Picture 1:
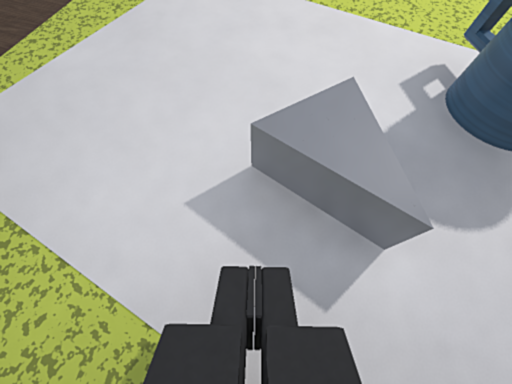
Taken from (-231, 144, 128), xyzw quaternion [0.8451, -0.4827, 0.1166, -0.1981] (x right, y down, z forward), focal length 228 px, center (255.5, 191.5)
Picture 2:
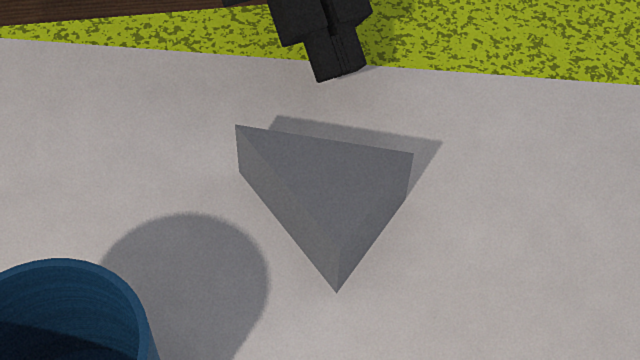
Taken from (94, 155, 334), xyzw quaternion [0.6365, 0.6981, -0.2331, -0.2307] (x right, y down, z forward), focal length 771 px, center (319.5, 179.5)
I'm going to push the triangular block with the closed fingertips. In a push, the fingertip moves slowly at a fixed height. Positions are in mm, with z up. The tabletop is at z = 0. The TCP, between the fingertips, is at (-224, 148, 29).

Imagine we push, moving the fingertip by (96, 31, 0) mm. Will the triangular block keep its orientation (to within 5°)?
No
